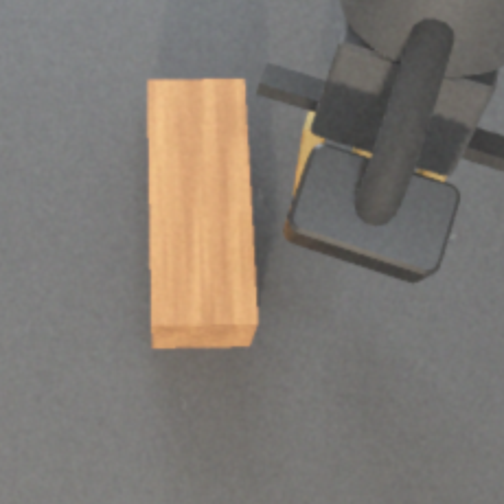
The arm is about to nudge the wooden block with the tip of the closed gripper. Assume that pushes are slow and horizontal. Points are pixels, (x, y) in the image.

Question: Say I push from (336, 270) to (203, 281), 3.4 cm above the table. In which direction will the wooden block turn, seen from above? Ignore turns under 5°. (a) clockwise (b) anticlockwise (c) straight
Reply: a
